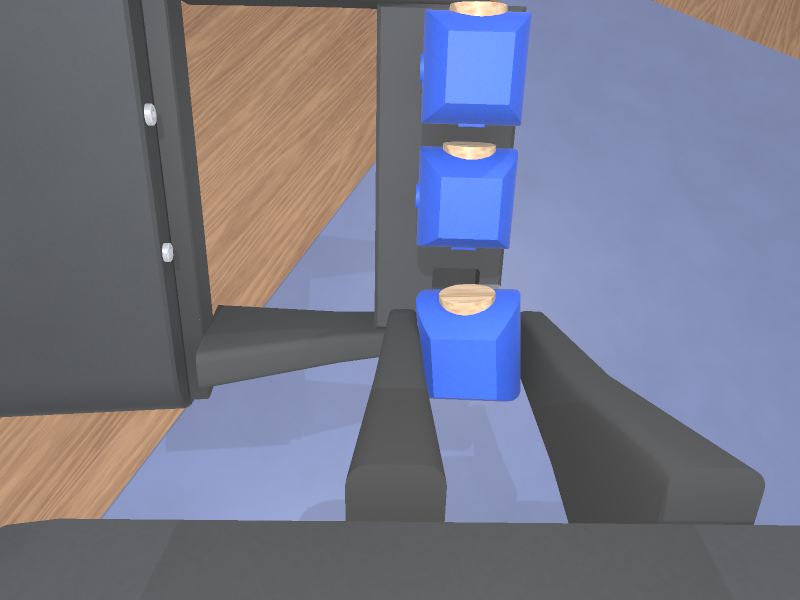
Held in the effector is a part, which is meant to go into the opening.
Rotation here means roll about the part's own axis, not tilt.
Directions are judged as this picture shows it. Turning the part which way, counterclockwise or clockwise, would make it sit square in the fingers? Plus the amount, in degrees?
6 deg clockwise

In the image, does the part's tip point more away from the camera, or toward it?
Away
